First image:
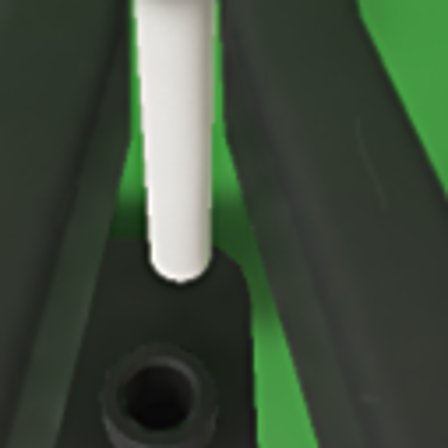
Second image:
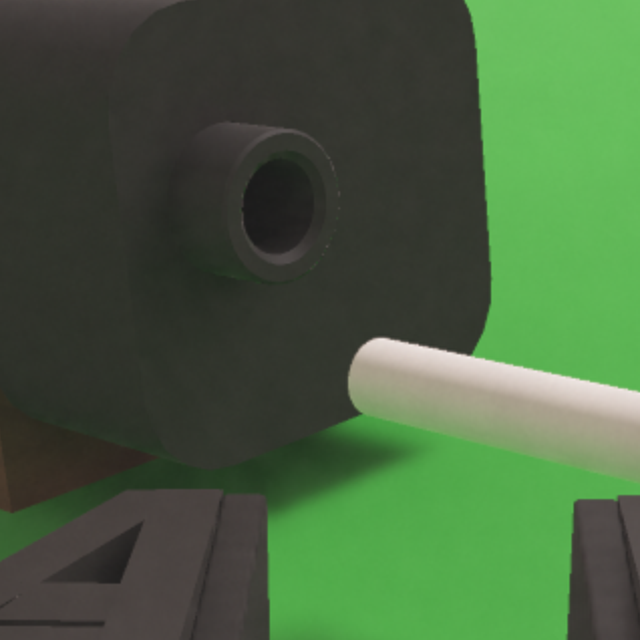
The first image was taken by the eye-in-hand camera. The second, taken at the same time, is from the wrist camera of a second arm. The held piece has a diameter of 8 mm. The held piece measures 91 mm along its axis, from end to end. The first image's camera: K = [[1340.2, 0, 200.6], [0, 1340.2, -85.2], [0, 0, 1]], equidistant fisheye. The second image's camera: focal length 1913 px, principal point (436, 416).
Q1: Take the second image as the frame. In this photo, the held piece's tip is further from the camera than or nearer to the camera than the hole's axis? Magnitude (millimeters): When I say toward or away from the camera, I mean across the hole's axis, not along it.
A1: 2 mm further
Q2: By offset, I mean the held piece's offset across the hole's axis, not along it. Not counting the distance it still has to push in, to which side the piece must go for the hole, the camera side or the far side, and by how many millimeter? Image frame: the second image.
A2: To the camera side, 2 mm.
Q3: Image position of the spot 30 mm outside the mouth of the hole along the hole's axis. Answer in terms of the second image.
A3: (496, 240)
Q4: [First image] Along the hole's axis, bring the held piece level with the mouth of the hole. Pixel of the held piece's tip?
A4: (181, 299)
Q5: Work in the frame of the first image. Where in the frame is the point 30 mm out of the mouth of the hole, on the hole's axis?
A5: (152, 314)
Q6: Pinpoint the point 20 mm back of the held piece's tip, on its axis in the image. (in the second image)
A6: (525, 411)
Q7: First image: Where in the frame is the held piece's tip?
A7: (180, 253)
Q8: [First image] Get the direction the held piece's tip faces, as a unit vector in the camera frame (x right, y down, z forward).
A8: [0.00, 0.64, 0.77]
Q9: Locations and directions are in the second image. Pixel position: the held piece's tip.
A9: (376, 377)
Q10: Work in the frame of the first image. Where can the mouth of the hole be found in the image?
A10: (158, 395)
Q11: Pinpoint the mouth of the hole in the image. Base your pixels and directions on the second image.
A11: (284, 207)
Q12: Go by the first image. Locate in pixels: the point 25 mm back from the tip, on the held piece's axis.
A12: (178, 164)
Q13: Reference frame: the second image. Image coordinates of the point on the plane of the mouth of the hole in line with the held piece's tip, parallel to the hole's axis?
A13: (273, 353)
